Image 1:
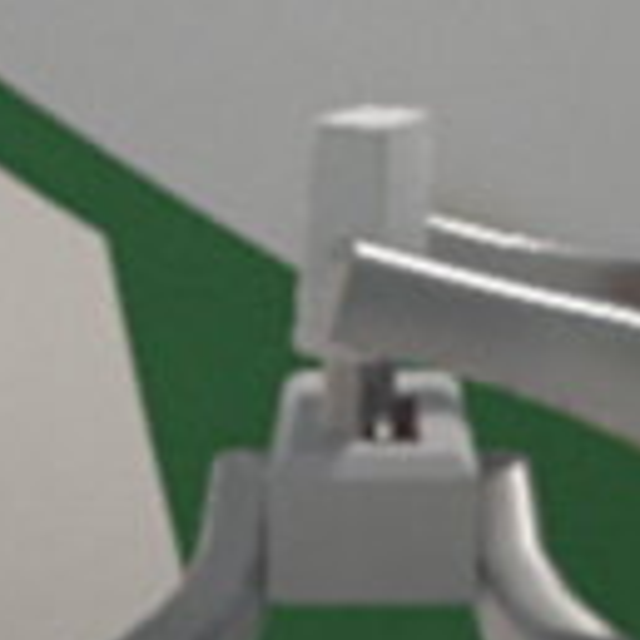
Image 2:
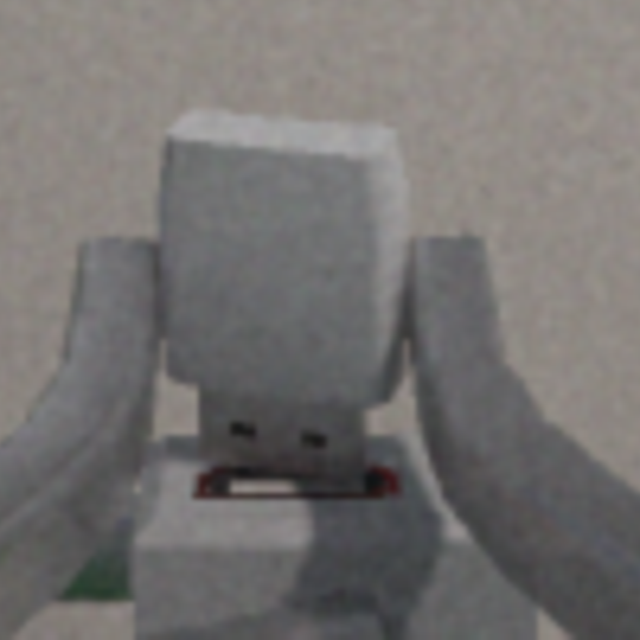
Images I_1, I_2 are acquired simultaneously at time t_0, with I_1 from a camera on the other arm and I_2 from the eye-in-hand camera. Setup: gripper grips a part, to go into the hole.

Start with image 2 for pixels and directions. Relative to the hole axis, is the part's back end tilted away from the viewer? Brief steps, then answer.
Leading end at (287, 462)
30 mm back along its center line: (281, 162)
If it were straight, that would be at (282, 155)
The difference has a component of 6.5 px toward the viewer
At about 3.51 px/mm, that's 6.5 / 3.51 = 1.9 mm
Its back end leans asin(1.9 / 30) = 4° that way, so its leading end points away from the viewer
Final answer: no
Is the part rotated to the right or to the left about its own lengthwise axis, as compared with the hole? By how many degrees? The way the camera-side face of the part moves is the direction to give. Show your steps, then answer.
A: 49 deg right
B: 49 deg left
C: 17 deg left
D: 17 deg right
Across its leading end, its midline runs from (208, 451) to (368, 472)
Matched to the hole, that would run from (203, 462) to (370, 461)
So it's rolled about 17° to the left
Final answer: C
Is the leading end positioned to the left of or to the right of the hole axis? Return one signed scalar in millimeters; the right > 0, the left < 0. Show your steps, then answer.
Leading end at (287, 462), hole at (297, 480)
Gap along the axis ≈ 0.4 mm
Pushed straight in, it lands at (287, 466)
Its miss has a component of 9.6 px to the left
Scale that way ≈ 12.0 px/mm
Offset = 9.6 / 12.0 = 0.8 mm
Final answer: -0.8
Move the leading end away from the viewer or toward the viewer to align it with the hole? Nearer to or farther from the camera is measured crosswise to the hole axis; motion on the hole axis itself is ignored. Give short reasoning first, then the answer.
Image 2: leading end at (287, 462), hole at (297, 480)
Image 1: leading end at (355, 416), hole at (382, 417)
Let g be the gap along the axis, d the offset away from image 2's camera, and s the offset to the right in image 2
s ≈ -0.8 mm
In image 2 it looks 1.6 mm out along the axis: 0.88 g + 0.48 d = 1.6
In image 1 it looks -2.7 mm across the axis (right is positive): -1.0 d = -2.7
Solving: g = 0.3 mm, d = 2.7 mm
Final answer: toward
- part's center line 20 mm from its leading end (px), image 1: (367, 236)
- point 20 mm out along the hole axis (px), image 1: (382, 238)
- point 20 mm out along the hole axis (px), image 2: (294, 278)
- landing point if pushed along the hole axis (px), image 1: (355, 420)
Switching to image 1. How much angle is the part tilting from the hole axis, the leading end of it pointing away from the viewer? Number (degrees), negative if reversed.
0
